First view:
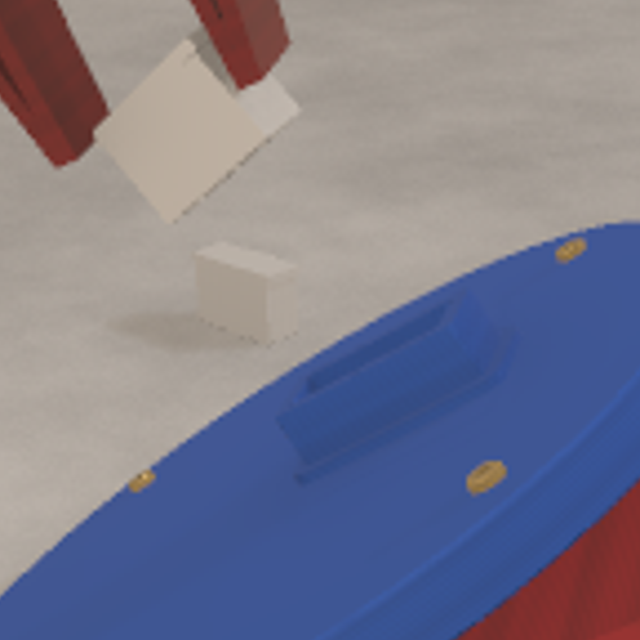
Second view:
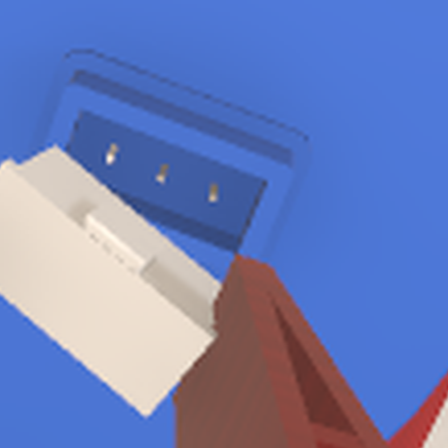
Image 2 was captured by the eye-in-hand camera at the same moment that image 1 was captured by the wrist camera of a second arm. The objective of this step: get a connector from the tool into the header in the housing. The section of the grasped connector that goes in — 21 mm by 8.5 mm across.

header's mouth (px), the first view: (371, 351)
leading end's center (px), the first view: (235, 169)
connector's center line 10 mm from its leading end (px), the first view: (182, 107)
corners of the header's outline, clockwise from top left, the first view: (309, 376), (451, 299), (437, 325), (291, 404)
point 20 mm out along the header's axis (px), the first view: (281, 215)
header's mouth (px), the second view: (159, 182)
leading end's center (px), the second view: (117, 253)
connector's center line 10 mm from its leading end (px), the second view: (90, 277)
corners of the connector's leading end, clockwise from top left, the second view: (56, 145), (234, 293), (176, 361), (2, 215)
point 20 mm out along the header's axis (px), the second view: (142, 240)
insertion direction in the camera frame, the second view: [0.11, -0.35, 0.93]
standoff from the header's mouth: 27.6 mm
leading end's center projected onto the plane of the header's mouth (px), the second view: (144, 171)
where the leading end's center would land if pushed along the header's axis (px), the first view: (359, 357)
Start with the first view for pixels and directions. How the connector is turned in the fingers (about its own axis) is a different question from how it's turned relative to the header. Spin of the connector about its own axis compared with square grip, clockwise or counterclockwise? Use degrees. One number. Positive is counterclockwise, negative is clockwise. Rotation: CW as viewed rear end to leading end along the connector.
-18
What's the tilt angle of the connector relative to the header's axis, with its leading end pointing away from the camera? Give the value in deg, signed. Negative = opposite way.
-7
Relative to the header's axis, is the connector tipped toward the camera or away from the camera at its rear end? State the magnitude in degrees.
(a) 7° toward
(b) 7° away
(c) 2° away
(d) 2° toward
b
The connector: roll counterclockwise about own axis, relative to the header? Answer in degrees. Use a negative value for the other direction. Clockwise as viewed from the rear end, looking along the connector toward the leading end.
-17
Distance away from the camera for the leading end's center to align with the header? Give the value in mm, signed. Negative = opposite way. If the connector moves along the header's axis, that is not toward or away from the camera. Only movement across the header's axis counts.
-1.2
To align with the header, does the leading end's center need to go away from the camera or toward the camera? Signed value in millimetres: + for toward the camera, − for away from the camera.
1.2
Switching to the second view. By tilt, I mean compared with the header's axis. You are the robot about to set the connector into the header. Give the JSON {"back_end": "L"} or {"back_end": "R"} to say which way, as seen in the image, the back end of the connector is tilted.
{"back_end": "L"}
